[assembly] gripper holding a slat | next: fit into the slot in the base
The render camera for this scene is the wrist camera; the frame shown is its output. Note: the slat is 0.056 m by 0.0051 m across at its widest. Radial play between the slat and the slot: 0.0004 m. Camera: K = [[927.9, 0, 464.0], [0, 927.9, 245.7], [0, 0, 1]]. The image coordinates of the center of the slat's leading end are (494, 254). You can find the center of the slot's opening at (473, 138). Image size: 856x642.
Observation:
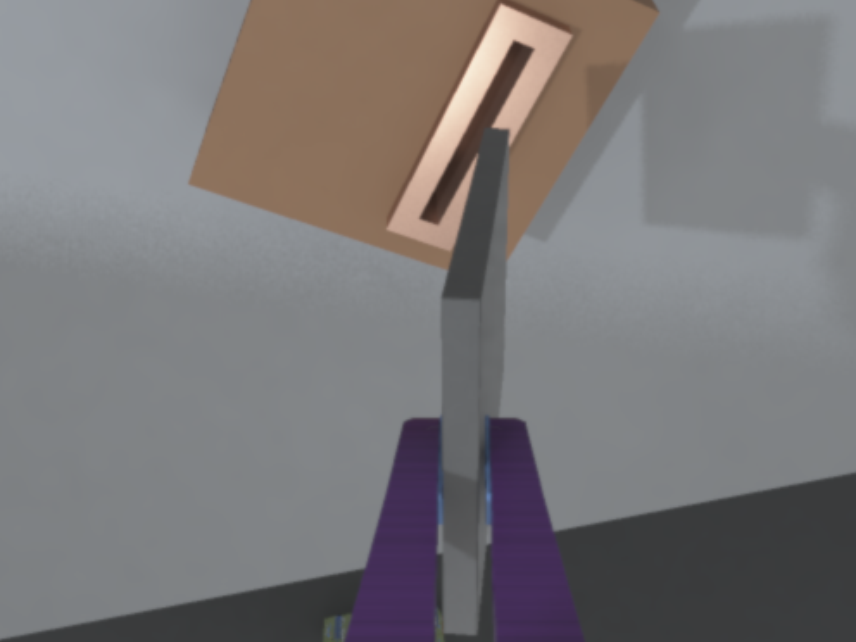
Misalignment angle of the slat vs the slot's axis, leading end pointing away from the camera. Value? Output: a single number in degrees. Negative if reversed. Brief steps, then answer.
If it were straight, the slat would be seen about 38° from end-on
It's seen about 24° from end-on
Its back end leans 38 - 24 = 14° closer to the camera, so its leading end points farther from the camera
So: 14
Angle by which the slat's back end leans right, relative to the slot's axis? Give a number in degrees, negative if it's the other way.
-7
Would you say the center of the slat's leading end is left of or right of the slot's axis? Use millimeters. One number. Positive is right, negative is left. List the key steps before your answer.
Leading end at (494, 254), slot at (473, 138)
Gap along the axis ≈ 48.1 mm
Pushed straight in, it lands at (478, 140)
Its miss has a component of 4.9 px right
Scale that way ≈ 3.91 px/mm
Offset = 4.9 / 3.91 = 1.3 mm
So: 1.3
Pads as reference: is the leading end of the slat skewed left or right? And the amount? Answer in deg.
Right, 5°
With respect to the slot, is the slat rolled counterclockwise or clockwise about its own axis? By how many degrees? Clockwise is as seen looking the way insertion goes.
Counterclockwise, 25°
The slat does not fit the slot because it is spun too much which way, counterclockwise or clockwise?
counterclockwise
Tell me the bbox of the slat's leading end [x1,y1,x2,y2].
[481, 127, 509, 367]
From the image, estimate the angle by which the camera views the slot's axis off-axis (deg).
30°
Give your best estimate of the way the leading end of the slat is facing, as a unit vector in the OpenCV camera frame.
[0.09, -0.39, 0.92]
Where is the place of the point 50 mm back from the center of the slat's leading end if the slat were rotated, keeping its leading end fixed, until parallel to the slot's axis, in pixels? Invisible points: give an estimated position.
(520, 430)
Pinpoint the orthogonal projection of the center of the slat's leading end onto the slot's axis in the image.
(488, 252)
